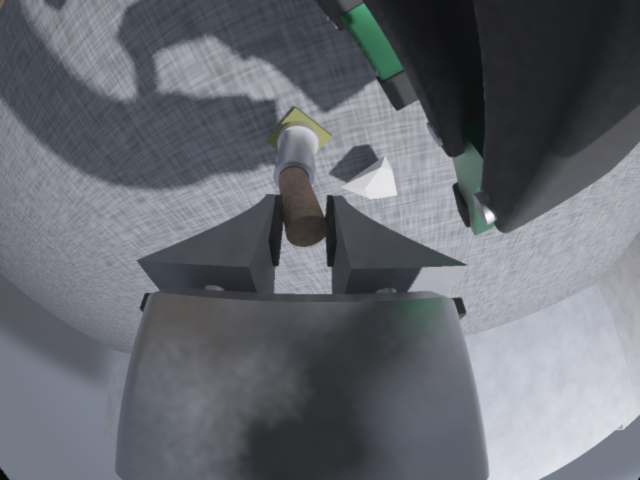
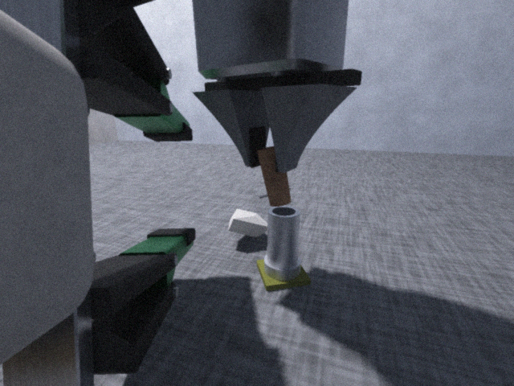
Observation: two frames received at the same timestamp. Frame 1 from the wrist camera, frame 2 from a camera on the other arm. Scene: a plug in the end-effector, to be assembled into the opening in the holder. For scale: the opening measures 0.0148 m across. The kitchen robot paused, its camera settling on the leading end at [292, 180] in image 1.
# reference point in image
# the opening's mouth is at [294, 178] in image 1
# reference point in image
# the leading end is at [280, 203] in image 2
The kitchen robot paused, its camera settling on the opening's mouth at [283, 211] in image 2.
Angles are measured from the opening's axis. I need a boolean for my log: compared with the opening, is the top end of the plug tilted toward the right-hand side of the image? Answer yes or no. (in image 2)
no

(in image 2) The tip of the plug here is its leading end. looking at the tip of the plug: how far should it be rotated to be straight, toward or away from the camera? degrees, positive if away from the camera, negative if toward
+3.2°

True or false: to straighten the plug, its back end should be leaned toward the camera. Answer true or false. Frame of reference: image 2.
true
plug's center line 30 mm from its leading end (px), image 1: [305, 224]
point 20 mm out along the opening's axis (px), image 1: [291, 206]
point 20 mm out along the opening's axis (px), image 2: [284, 180]
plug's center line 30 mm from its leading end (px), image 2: [271, 154]
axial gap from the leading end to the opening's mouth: 7 mm
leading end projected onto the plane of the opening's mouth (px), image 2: [280, 213]
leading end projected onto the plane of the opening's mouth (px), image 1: [293, 171]

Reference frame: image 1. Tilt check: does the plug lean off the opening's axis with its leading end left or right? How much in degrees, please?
left, 11.4°

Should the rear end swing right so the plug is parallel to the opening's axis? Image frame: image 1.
no
